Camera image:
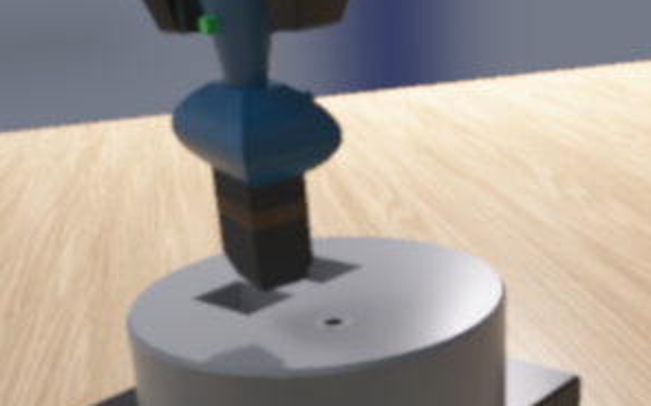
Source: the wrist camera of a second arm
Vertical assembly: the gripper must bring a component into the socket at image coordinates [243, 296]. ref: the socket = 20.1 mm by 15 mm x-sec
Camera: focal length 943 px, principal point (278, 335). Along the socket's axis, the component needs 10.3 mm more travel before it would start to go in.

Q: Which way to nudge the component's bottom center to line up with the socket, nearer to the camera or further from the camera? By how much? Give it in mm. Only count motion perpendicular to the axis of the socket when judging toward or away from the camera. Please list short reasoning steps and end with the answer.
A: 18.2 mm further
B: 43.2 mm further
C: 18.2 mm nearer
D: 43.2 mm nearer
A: Bottom at (269, 278), socket at (243, 296)
Gap along the axis ≈ 10.3 mm
Pushed straight in, it lands at (274, 321)
Its miss has a component of 28.1 px nearer to the camera
Scale that way ≈ 1.54 px/mm
Offset = 28.1 / 1.54 = 18.2 mm
Final answer: A

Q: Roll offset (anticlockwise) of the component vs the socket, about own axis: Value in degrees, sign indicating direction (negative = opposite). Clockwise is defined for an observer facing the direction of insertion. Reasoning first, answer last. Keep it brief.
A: Across its bottom, its midline runs from (250, 283) to (288, 272)
Matched to the socket, that would run from (254, 285) to (284, 271)
So it's rolled about 17° clockwise
Final answer: -17

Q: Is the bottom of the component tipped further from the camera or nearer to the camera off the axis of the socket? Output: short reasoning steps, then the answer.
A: If it were straight, the component would be seen about 71° from end-on
It's seen about 68° from end-on
Its top leans 71 - 68 = 3° nearer to the camera, so its bottom points further from the camera
Final answer: further

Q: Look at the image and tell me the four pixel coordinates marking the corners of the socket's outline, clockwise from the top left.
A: (192, 298), (238, 280), (294, 295), (248, 315)

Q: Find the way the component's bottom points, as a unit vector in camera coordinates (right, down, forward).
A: [0.10, 0.89, 0.44]

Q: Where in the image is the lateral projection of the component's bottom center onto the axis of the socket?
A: (238, 256)
